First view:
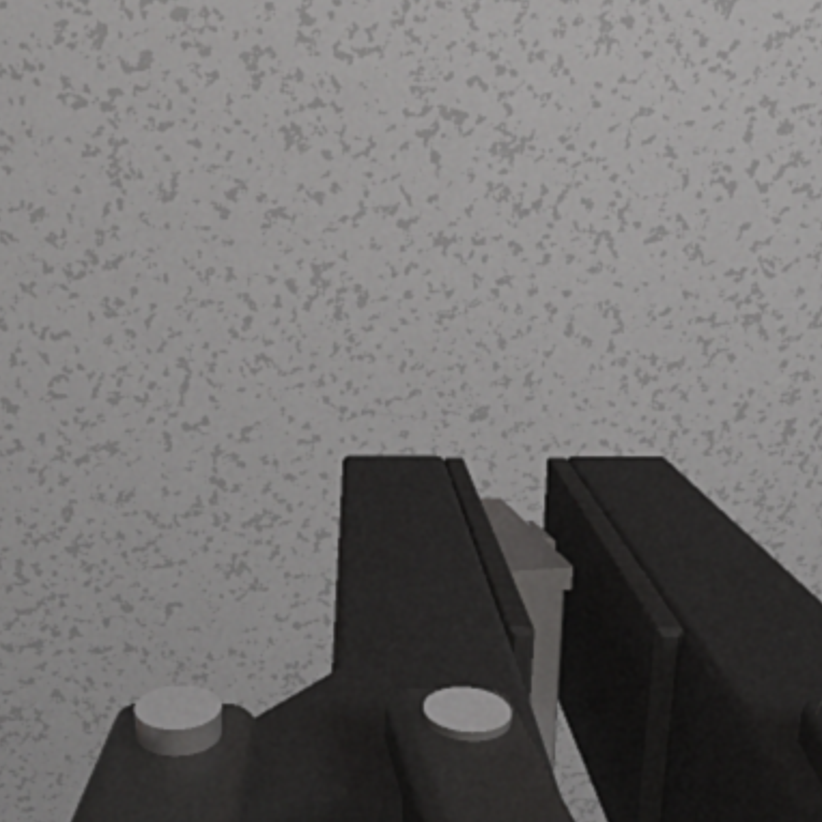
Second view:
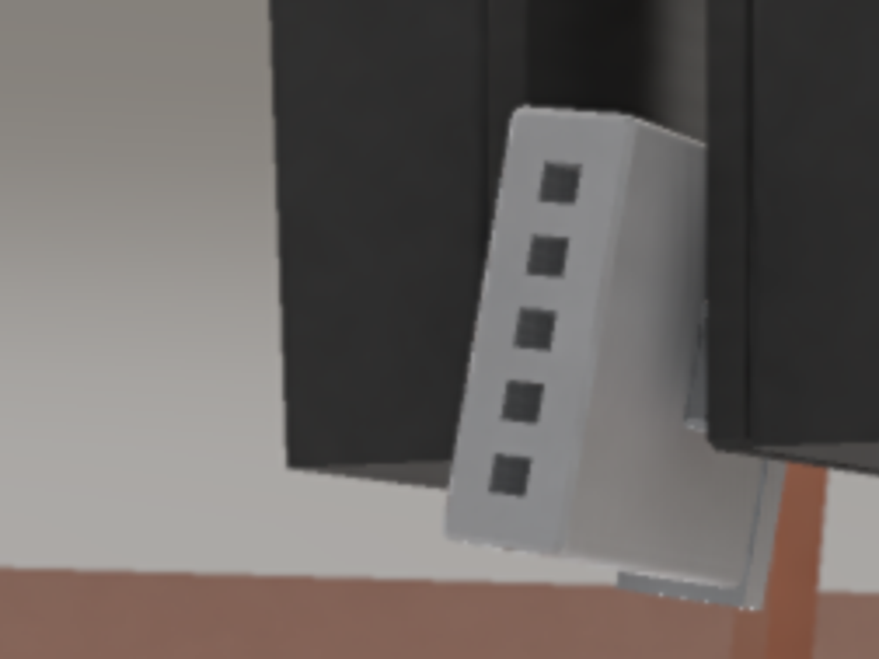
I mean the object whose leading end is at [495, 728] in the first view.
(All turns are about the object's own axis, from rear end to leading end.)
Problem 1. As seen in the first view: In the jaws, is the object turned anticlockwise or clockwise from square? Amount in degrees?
9° anticlockwise
